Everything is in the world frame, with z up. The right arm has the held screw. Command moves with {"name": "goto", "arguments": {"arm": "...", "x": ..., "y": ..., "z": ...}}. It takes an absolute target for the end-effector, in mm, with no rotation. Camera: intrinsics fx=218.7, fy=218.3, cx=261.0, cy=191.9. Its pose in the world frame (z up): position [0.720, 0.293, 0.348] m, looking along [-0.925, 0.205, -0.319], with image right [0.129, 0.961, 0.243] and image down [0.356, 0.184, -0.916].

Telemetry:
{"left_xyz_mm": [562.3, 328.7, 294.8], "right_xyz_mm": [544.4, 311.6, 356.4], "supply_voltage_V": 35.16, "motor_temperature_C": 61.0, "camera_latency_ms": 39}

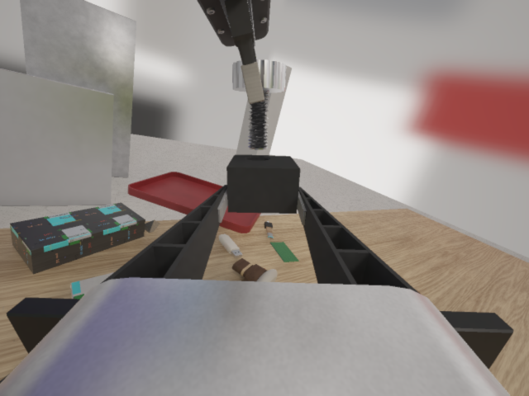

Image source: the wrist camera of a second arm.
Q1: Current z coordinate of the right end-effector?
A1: 356.4
